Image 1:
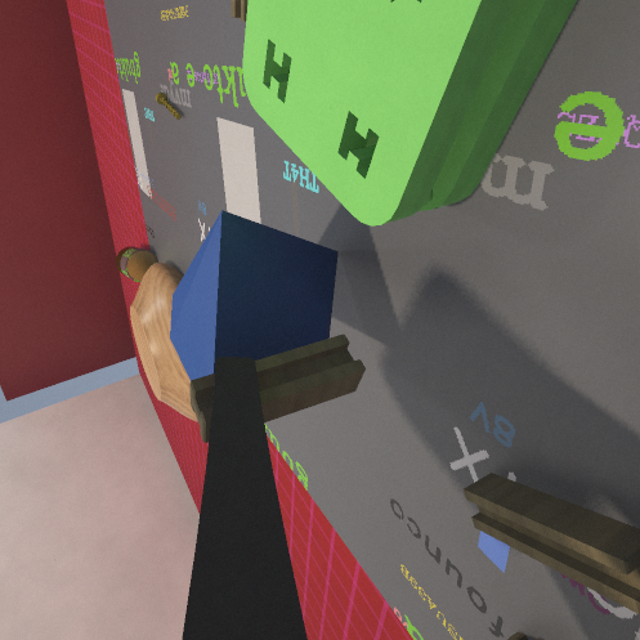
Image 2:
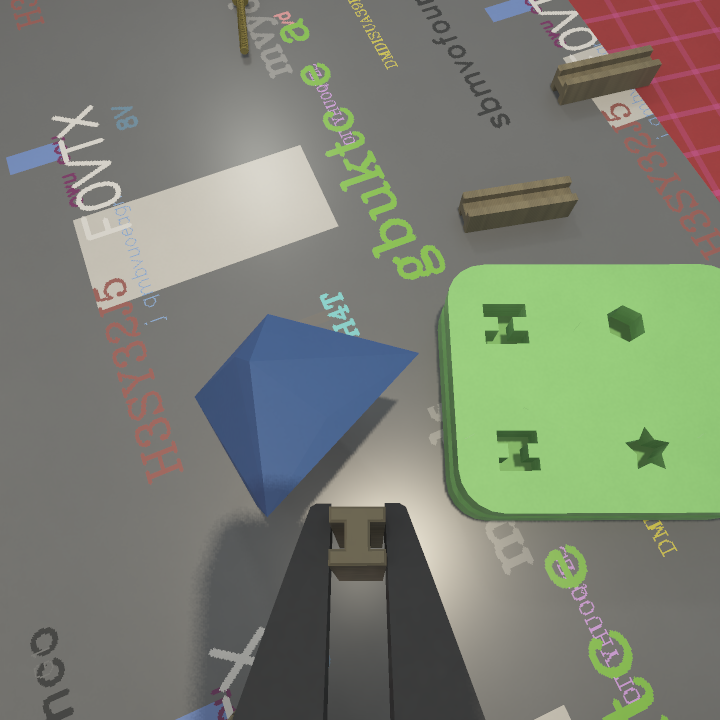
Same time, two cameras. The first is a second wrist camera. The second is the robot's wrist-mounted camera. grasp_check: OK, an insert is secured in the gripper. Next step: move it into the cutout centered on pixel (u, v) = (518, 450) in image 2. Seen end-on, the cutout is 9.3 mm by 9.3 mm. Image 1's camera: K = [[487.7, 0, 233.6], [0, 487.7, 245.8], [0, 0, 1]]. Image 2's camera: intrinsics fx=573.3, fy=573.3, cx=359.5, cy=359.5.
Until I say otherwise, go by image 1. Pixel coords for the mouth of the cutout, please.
(357, 145)

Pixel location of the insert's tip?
(351, 362)

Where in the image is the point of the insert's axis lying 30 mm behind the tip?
(211, 407)

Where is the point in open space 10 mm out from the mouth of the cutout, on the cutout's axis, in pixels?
(311, 155)

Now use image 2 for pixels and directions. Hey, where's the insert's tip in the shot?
(361, 558)

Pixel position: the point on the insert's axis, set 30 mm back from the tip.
(357, 537)

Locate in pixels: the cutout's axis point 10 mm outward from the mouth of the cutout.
(530, 441)

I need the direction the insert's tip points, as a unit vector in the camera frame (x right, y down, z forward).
[0.02, 0.42, 0.91]

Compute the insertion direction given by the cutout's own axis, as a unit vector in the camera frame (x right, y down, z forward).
[0.00, 0.34, 0.94]

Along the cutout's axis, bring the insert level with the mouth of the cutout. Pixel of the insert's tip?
(360, 559)

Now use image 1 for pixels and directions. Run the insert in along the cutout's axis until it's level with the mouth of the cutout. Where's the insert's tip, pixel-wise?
(378, 350)

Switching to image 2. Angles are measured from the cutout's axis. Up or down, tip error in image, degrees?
Down 5°

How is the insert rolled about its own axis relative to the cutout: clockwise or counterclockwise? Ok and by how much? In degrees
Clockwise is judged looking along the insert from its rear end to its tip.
0 degrees

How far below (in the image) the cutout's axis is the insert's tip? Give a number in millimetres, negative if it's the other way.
+23.4

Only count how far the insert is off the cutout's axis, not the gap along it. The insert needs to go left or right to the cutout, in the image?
Right

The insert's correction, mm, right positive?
35.8 mm
